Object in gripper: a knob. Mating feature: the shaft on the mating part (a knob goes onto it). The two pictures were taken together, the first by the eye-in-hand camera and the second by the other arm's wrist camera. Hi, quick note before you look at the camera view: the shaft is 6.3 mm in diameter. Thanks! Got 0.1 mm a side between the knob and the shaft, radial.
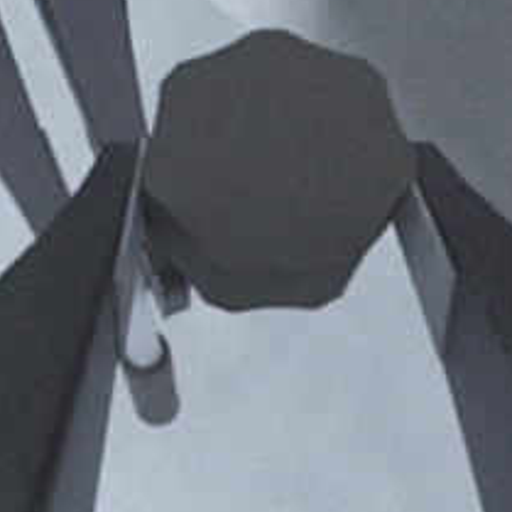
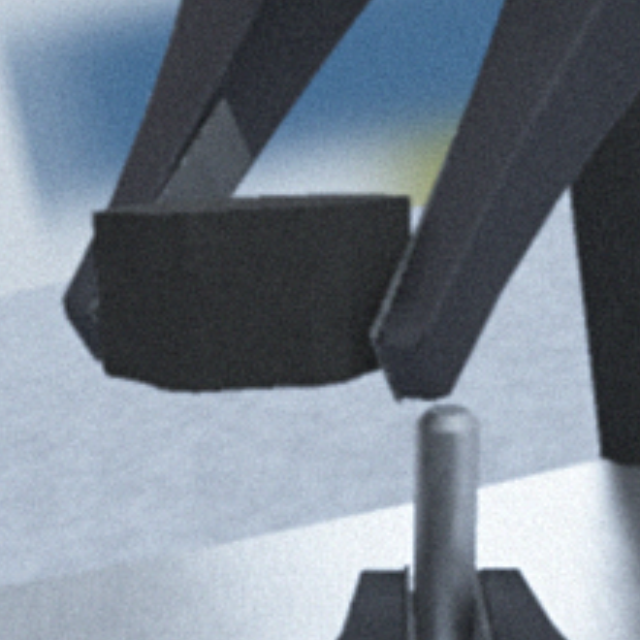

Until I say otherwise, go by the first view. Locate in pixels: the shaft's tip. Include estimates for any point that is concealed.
[110, 214]

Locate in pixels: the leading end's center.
[265, 201]

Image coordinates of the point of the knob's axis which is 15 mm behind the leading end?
[278, 149]

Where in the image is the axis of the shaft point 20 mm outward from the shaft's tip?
[93, 139]

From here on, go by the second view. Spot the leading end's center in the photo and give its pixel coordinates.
[258, 360]

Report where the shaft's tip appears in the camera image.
[447, 409]

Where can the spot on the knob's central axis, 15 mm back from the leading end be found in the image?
[251, 211]

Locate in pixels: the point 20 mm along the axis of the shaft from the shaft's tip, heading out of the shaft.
[449, 198]

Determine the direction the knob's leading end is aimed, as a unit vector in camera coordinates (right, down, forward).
[0.04, 0.99, 0.16]

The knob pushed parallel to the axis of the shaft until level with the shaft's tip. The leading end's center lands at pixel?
[259, 388]

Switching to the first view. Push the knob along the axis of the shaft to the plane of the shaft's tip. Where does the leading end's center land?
[264, 210]

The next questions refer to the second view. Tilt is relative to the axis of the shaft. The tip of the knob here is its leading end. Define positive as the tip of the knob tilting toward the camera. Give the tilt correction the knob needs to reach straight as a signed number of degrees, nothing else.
-4

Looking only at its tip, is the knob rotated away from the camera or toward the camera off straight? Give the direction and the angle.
Toward the camera, 4°

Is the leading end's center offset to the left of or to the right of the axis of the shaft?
left

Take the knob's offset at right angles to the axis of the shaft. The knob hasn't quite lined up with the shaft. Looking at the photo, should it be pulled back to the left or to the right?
It should be pulled back to the right.

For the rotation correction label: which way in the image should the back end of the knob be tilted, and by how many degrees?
Right, 2°

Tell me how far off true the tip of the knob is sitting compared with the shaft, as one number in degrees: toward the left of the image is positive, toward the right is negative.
-2°

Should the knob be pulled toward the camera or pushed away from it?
pulled

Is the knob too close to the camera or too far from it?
Too far

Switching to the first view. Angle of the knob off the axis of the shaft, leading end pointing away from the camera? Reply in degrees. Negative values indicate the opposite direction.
+3

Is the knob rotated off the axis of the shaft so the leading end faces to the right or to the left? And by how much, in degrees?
left, 3 degrees
